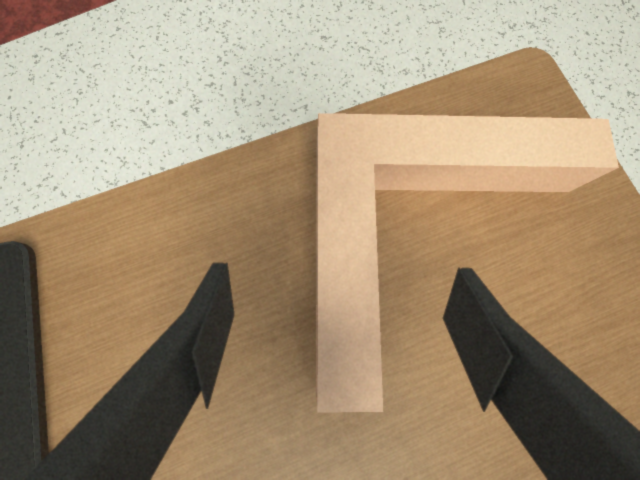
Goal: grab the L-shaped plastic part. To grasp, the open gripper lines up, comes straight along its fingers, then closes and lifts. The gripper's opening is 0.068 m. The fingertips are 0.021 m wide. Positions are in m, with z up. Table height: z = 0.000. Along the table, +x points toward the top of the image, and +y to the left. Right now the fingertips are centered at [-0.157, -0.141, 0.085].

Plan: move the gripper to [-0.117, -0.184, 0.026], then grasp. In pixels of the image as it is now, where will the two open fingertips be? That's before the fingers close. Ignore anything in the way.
[346, 220] and [479, 223]

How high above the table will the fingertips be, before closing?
0.026 m

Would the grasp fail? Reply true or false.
true

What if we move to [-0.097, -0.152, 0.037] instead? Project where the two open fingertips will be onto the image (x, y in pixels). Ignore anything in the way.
[282, 172] and [421, 176]
